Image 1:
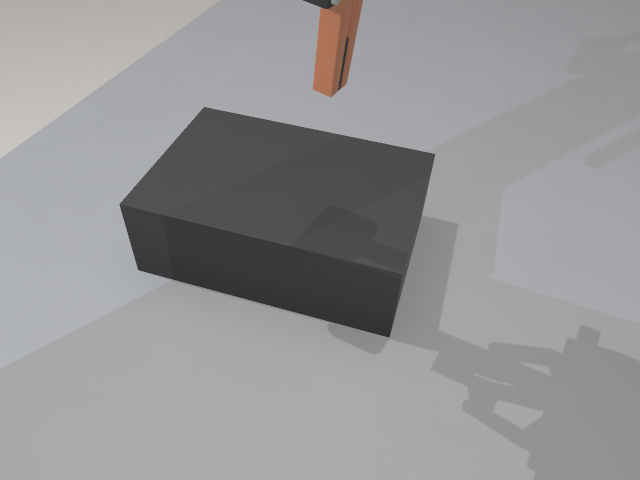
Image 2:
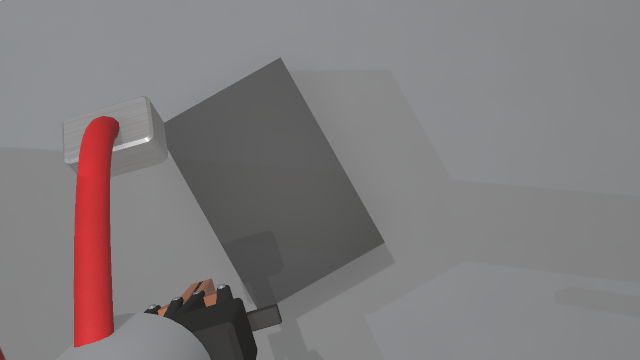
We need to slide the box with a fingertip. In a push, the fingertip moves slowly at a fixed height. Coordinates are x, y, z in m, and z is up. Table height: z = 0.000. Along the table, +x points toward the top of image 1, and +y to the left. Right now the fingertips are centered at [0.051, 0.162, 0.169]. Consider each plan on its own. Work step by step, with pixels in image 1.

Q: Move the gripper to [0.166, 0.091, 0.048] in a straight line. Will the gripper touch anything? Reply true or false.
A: Path of the gripper's tip: [330, 86] to [416, 159]
Height above the table: 0.169 m to 0.048 m
After 0.164 m, a finger hits the box at [417, 157].
Answer: true

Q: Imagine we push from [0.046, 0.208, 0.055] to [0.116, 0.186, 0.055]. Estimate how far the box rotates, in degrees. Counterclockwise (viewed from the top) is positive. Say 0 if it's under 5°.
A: Center of mass: [288, 211]
Path: [239, 269] to [283, 191]
The line of the push goes through the center of mass.
That leaves almost no lever to turn it.
Answer: 0

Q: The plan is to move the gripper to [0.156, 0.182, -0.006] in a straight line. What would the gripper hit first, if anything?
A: Path of the gripper's tip: [330, 86] to [291, 220]
Height above the table: 0.169 m to -0.006 m
After 0.127 m, a finger hits the box at [306, 189].
Answer: The box
